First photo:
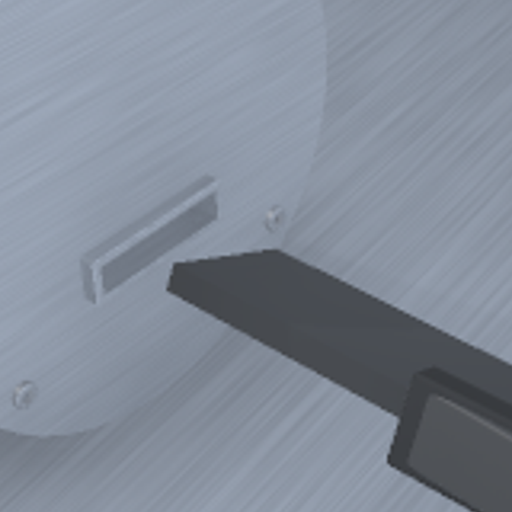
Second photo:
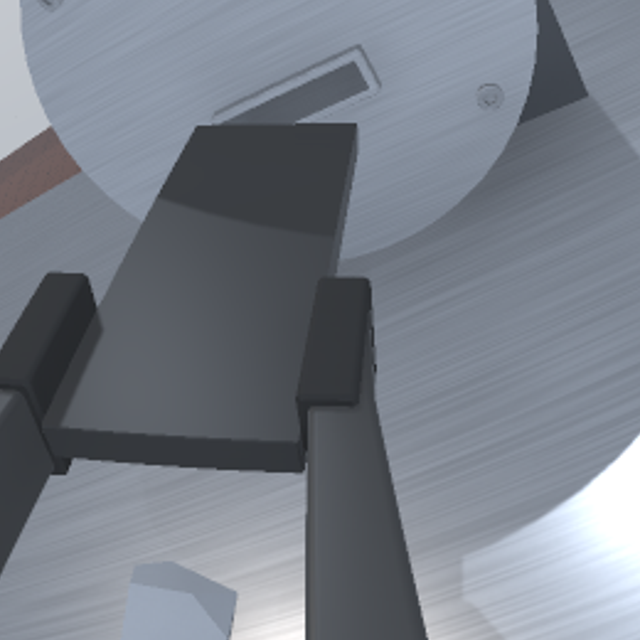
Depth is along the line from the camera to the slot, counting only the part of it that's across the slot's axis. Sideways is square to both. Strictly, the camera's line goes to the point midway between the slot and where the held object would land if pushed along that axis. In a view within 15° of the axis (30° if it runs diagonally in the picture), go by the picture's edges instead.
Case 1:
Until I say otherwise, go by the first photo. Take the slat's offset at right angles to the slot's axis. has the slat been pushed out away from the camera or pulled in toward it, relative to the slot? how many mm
pulled in toward the camera, 1 mm

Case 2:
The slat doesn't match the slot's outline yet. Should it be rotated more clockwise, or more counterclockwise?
It should be rotated more counterclockwise.
